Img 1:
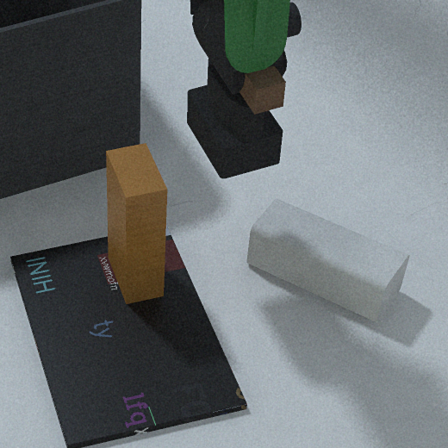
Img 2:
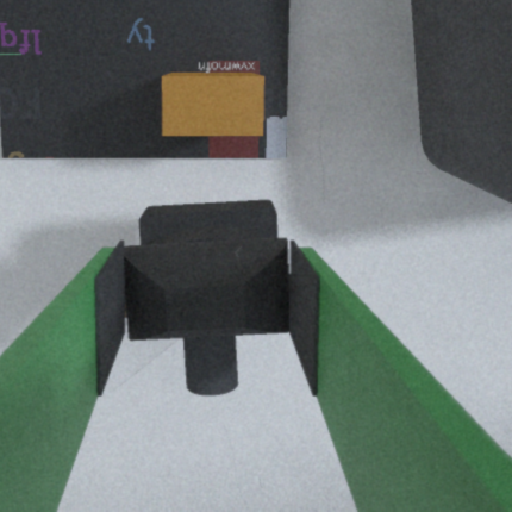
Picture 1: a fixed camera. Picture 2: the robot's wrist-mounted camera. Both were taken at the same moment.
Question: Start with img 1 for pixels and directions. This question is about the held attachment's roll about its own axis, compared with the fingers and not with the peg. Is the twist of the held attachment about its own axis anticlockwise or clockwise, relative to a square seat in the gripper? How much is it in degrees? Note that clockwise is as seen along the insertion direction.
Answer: Anticlockwise, 3.4°
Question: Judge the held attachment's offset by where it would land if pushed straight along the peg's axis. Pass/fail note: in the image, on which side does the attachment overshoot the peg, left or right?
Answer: Right
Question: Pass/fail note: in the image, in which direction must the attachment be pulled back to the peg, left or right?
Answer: Left
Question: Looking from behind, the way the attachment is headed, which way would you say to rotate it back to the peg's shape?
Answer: Clockwise.
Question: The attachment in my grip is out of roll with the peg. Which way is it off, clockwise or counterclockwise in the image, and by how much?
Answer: Counterclockwise, by 3.5°.
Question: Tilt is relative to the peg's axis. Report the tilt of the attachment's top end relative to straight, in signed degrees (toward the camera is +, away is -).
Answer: +2.0°
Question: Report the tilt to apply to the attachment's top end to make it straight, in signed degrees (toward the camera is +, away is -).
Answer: -2.0°
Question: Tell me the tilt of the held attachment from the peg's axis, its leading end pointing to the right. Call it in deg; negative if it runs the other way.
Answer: 1.5
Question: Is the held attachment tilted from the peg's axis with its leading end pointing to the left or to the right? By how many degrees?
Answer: Right, 1.5°
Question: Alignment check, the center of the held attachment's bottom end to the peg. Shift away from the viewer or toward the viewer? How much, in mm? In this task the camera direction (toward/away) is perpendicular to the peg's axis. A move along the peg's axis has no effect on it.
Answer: Toward, 11.1 mm
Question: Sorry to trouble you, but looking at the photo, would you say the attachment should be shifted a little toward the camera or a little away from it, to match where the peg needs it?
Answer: toward
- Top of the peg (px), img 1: (136, 169)
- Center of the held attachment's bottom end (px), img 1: (232, 142)
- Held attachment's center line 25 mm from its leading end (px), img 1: (235, 83)
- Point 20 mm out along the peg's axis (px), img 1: (136, 122)
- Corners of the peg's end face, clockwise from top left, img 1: (106, 150), (145, 143), (167, 189), (125, 197)
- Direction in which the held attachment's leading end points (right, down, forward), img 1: [0.07, 0.63, 0.77]
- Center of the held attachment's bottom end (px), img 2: (211, 244)
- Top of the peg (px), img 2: (213, 106)
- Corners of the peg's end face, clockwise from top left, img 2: (162, 76), (264, 76), (263, 135), (162, 135)
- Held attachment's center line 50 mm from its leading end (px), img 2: (205, 302)
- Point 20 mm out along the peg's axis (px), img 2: (213, 111)
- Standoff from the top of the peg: 4.2 mm
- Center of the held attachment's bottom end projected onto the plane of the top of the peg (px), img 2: (211, 240)
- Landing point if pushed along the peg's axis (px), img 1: (231, 151)
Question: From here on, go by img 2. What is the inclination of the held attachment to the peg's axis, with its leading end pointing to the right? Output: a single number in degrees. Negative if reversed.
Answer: 1.4
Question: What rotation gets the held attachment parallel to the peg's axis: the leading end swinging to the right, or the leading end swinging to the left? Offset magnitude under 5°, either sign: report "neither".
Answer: neither
